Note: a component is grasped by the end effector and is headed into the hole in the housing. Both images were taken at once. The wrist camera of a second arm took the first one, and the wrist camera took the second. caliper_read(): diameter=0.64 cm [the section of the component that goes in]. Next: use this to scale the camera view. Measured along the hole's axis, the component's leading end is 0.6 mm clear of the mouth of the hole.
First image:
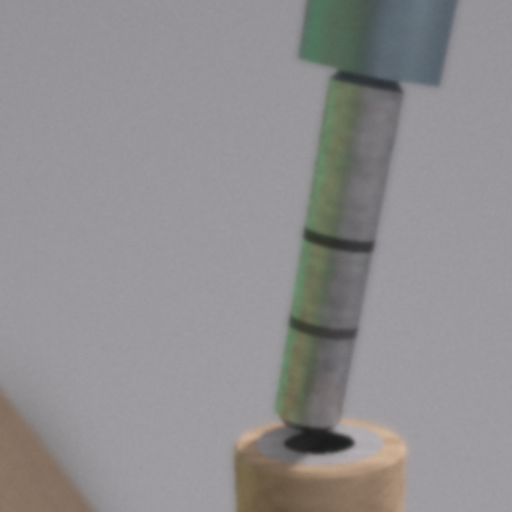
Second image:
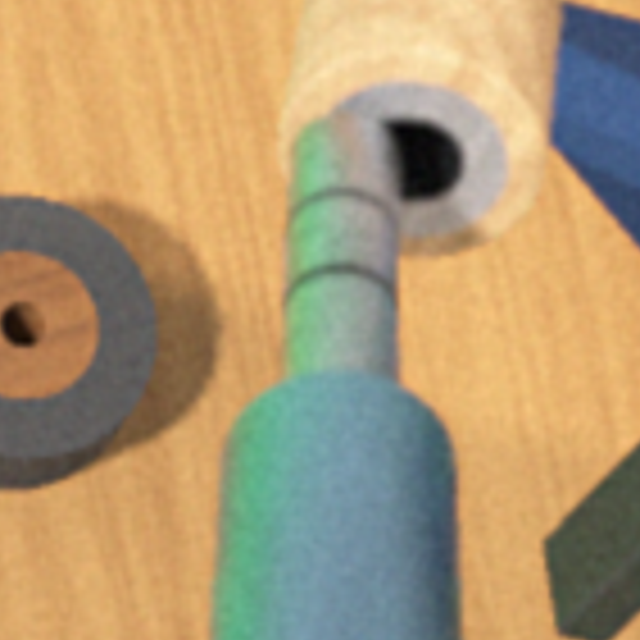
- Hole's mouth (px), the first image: (319, 443)
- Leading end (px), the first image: (305, 424)
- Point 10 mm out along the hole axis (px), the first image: (318, 332)
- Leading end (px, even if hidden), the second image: (343, 151)
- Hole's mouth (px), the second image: (410, 160)
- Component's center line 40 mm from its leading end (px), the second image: (336, 599)
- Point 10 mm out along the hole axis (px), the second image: (393, 276)
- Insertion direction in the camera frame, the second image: [0.12, -0.77, 0.63]
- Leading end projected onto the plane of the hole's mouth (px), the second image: (344, 145)
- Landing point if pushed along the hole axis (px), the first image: (305, 430)

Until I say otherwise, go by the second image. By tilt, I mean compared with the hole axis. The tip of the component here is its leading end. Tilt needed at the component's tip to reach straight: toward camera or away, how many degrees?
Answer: Toward, 10°

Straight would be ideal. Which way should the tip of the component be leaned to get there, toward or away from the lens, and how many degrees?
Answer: Toward the lens, 10°

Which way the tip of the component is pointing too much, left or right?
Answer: It points too much to the left.

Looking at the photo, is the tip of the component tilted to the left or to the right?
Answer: To the left.

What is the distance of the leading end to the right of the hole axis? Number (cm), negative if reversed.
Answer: -0.40

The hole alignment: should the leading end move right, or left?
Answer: Right
